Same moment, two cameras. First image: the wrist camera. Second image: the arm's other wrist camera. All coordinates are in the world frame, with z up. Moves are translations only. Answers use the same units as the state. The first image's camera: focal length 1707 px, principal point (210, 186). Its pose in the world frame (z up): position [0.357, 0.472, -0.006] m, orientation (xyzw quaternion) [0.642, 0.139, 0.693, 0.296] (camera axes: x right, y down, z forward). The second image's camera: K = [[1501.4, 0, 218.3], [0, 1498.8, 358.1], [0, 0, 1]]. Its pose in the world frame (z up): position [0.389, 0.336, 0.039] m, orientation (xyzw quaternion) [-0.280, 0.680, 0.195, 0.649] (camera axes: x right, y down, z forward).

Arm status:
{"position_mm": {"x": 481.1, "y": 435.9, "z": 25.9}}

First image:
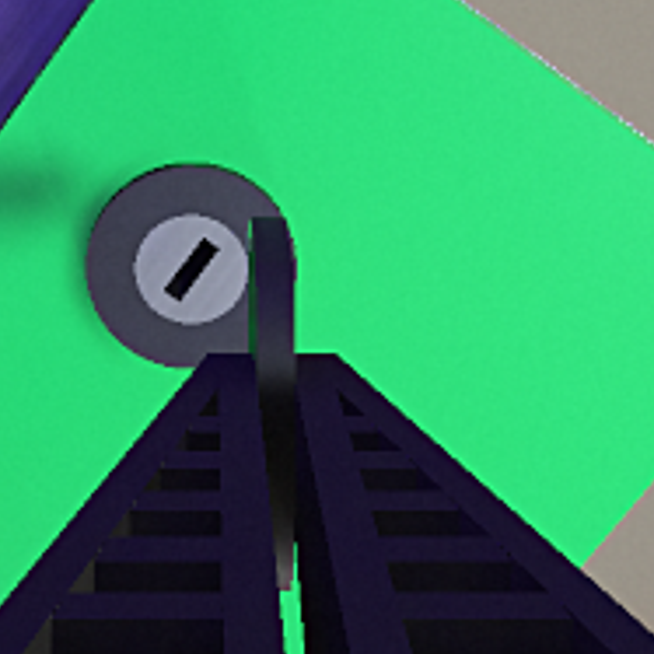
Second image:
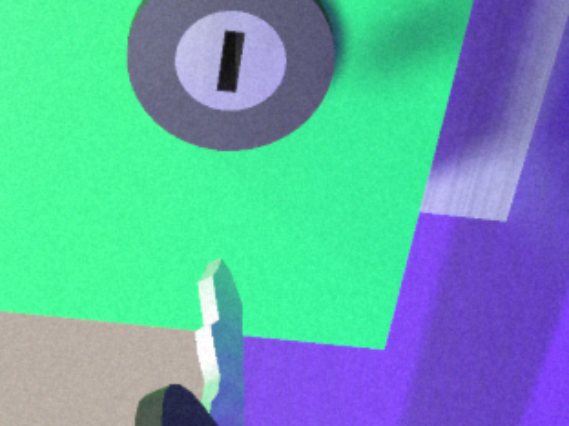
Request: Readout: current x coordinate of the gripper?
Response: 481.1 mm
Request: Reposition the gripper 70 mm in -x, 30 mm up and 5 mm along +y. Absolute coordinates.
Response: {"x": 411.1, "y": 440.9, "z": 55.9}
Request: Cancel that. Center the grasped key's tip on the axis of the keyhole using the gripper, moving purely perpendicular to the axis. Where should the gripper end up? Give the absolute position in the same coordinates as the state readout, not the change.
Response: {"x": 481.1, "y": 423.8, "z": 26.0}
